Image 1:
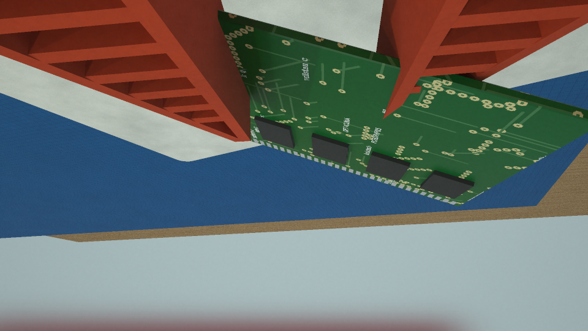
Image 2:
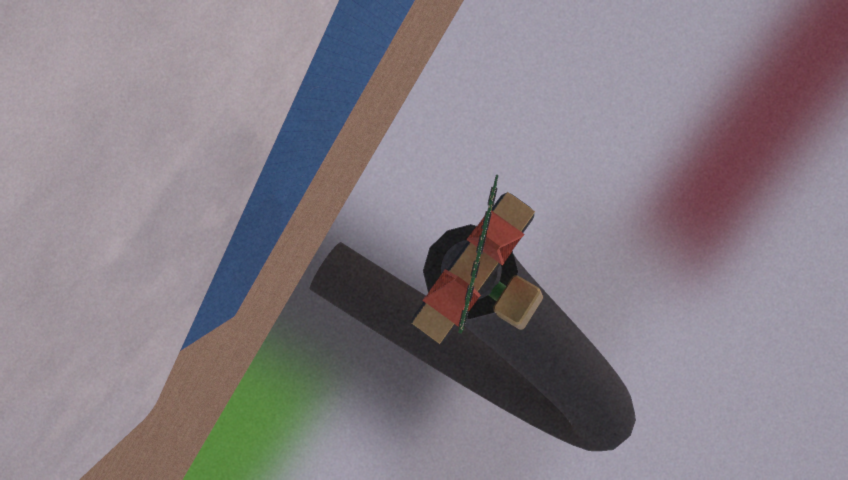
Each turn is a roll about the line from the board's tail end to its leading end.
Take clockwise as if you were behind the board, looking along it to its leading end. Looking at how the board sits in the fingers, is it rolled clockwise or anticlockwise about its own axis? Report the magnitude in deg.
Clockwise, 23°
